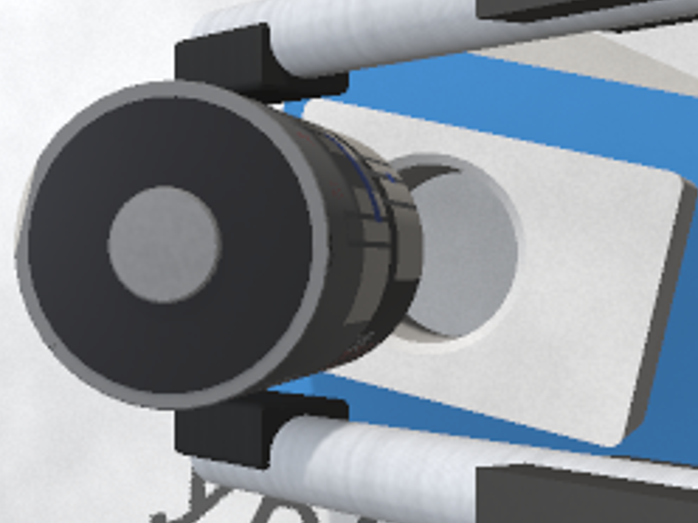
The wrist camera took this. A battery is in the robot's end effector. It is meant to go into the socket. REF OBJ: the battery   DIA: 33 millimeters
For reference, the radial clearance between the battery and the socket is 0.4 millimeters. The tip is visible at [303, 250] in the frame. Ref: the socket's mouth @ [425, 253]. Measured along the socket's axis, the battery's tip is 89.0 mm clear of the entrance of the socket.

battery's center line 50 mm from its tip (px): [198, 246]
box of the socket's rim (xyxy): [339, 163, 515, 343]
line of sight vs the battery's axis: 13°
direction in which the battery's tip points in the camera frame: [0.25, 0.00, 0.97]
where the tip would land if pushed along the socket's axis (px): [449, 252]
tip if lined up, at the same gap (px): [271, 251]
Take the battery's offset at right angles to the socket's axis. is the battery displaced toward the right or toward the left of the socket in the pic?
toward the right
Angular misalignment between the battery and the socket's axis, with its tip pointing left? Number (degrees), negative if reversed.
+5
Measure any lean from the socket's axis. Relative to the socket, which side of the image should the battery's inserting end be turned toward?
Right
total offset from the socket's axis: 4.5 mm
